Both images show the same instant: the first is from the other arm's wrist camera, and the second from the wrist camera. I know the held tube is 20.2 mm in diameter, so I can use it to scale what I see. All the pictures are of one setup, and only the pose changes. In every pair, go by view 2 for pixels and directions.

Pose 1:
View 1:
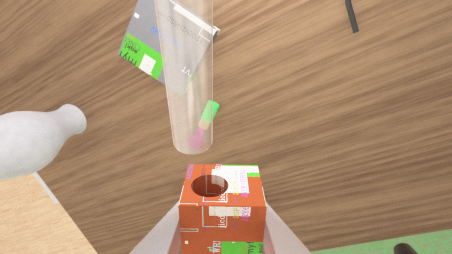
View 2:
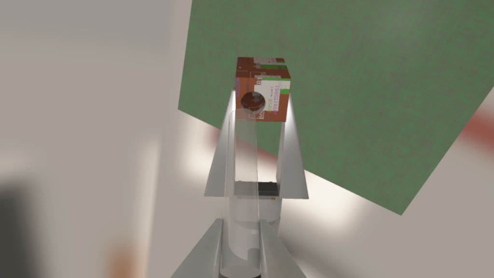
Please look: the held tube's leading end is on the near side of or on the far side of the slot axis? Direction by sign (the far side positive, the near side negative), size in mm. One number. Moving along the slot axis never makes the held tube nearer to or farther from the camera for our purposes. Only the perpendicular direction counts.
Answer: -1
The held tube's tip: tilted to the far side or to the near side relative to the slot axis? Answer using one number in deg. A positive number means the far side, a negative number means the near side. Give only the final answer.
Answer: -16
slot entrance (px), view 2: [253, 103]
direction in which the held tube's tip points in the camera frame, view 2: [0.00, -0.75, 0.67]

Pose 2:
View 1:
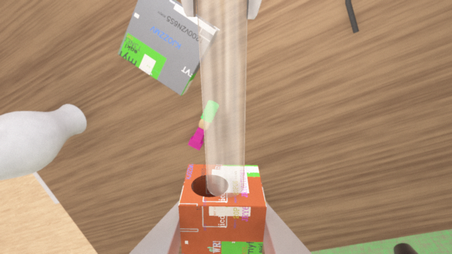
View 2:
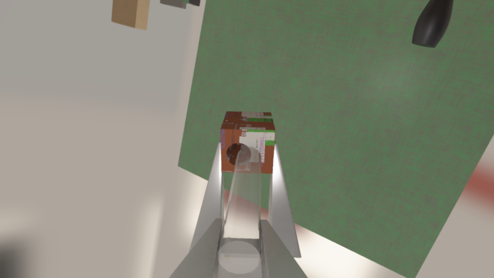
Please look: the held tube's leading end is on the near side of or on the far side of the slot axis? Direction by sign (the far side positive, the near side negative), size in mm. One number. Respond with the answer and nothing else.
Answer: 2
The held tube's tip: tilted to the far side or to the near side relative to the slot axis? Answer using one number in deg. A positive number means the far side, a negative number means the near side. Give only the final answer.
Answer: -2
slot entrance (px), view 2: [238, 154]
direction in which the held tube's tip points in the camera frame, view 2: [0.06, -0.38, 0.92]

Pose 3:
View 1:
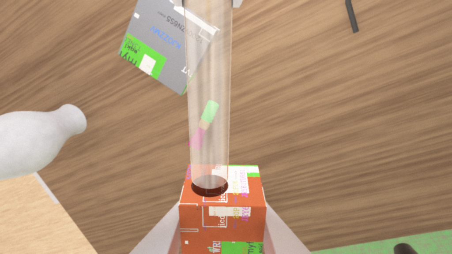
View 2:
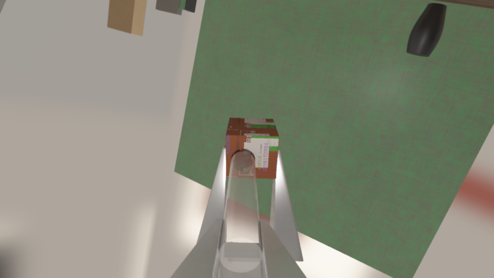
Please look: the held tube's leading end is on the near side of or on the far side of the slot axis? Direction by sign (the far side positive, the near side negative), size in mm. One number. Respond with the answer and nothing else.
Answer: 0
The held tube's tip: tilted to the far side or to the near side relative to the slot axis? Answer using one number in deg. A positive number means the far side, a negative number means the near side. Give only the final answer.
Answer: 0
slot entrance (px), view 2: [243, 160]
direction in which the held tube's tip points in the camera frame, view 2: [0.01, -0.33, 0.94]

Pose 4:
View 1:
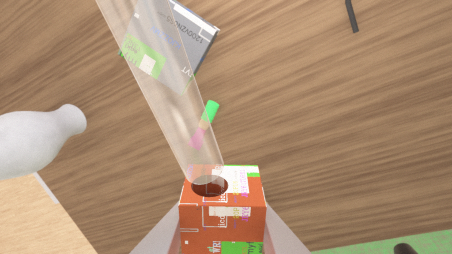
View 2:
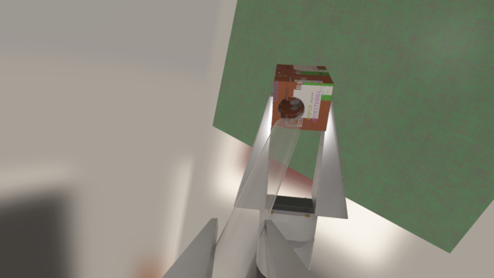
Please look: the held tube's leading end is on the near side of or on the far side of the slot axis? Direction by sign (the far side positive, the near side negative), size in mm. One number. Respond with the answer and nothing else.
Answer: 9
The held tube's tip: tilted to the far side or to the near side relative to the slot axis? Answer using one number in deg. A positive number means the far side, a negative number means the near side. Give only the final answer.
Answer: -15
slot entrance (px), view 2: [291, 109]
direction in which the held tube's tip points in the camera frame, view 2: [0.37, -0.65, 0.66]
